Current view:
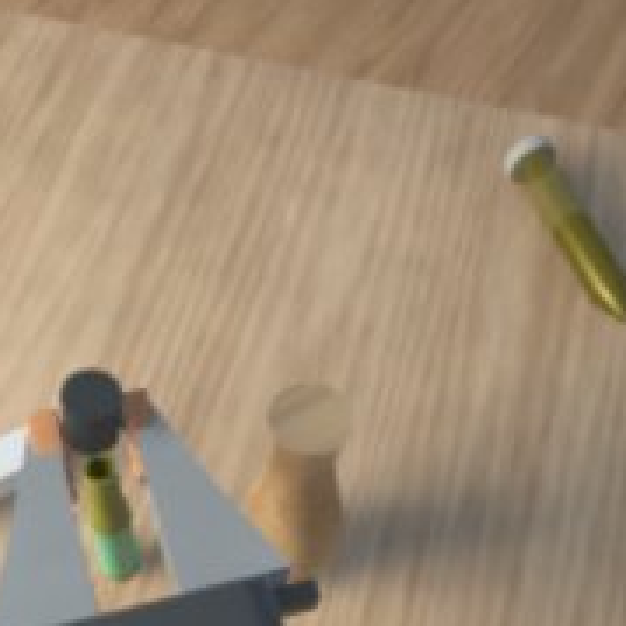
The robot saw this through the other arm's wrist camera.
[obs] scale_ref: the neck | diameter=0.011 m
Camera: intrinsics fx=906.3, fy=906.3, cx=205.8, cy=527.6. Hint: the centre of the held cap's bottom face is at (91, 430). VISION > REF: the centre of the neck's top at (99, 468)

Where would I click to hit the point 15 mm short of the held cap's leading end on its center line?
(91, 399)
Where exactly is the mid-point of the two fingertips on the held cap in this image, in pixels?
(87, 407)
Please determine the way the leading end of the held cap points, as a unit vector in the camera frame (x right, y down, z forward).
[-0.11, 0.44, 0.89]
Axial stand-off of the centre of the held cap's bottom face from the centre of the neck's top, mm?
26.6 mm
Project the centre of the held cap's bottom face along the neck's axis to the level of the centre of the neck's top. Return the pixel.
(102, 478)
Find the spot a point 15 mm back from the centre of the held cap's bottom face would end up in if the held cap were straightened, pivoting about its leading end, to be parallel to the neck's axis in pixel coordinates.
(84, 399)
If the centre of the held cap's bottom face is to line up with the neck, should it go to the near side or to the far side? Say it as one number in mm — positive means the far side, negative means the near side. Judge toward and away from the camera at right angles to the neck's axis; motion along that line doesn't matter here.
3.5
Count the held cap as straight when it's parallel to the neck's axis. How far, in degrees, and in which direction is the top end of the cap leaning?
6° to the right
